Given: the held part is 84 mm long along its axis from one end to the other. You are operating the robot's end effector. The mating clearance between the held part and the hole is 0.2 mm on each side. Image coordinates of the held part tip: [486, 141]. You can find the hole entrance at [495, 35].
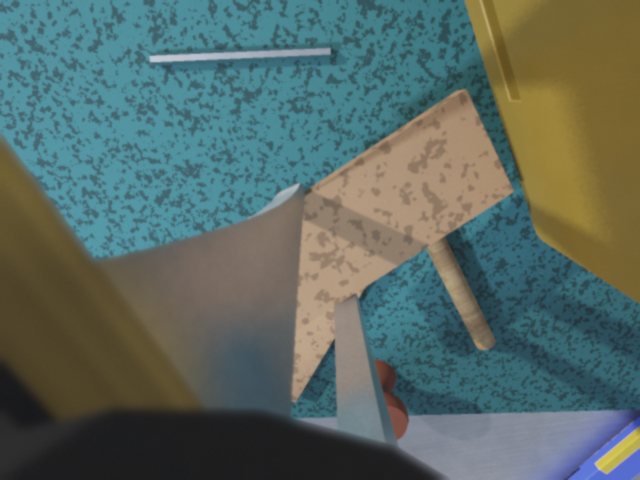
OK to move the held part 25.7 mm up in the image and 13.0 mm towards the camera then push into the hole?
Not yet. Swing the held part's tail end 8° up in the image and 5° away from the camera, pivoting on its leading end. Then make that move, and guide it straight in.
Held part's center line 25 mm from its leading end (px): [417, 187]
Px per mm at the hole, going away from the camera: 1.8
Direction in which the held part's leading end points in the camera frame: [0.84, -0.55, -0.06]
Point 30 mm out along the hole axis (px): [390, 88]
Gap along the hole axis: 7.8 mm
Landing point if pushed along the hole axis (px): [511, 130]
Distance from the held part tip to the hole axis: 28.8 mm
